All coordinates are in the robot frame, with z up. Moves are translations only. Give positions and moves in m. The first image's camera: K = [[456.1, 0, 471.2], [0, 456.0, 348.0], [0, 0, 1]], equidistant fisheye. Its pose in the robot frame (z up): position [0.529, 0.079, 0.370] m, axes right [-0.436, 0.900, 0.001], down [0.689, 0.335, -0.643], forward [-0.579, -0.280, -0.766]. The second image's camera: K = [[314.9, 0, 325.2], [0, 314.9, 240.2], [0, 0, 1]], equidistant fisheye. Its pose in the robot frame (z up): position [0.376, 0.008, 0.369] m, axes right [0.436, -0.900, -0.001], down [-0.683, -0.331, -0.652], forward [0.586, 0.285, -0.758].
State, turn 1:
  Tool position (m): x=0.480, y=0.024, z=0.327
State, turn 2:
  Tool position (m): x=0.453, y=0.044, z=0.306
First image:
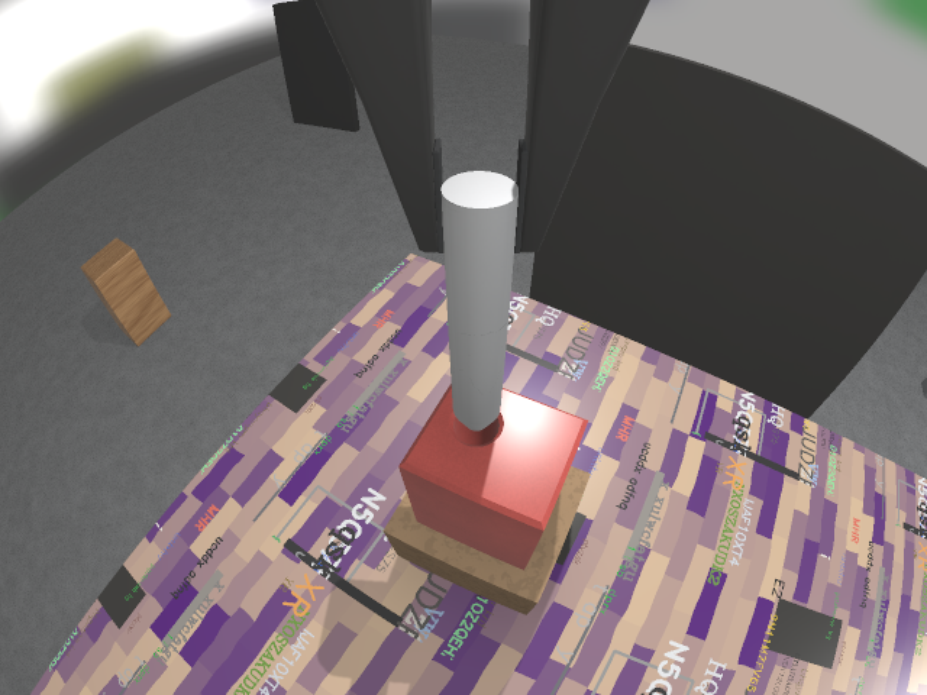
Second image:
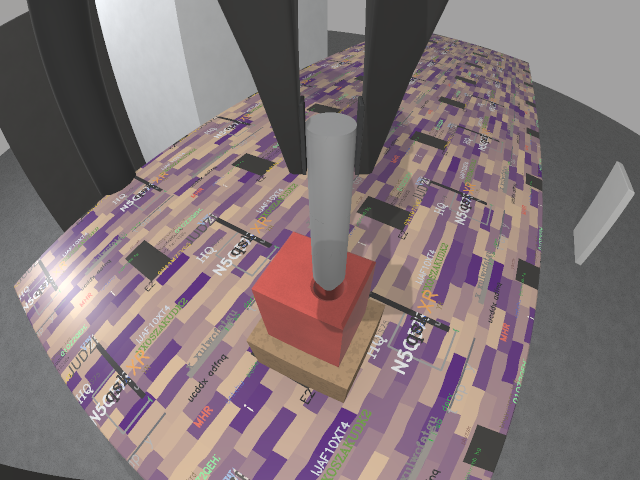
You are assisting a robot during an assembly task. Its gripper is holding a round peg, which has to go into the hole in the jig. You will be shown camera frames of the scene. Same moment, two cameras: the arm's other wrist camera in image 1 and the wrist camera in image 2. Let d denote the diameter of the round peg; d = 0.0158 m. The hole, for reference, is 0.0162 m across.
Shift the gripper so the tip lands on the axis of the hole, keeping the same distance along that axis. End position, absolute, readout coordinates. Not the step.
x=0.453, y=0.044, z=0.306
